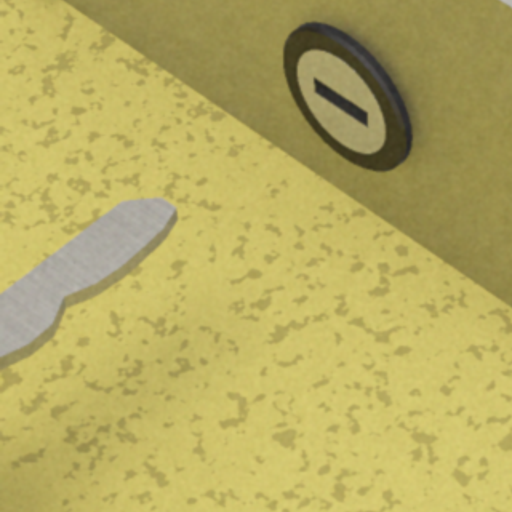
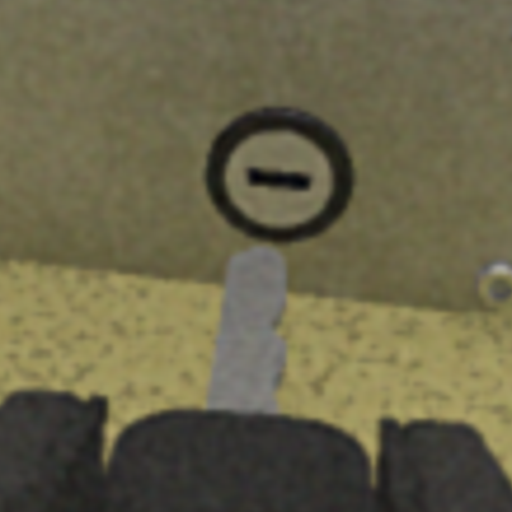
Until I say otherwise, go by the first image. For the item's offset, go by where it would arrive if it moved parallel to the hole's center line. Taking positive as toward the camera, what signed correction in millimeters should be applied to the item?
-3.4 mm
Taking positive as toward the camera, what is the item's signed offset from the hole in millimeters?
+3.4 mm
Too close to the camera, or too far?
Too close.
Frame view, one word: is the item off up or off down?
up
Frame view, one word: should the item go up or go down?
down
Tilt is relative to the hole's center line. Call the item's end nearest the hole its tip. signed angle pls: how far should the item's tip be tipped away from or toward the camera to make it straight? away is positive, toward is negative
-1.8°
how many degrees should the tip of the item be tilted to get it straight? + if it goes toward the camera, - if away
+1.8°
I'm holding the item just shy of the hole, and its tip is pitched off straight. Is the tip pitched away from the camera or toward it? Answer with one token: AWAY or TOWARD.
AWAY
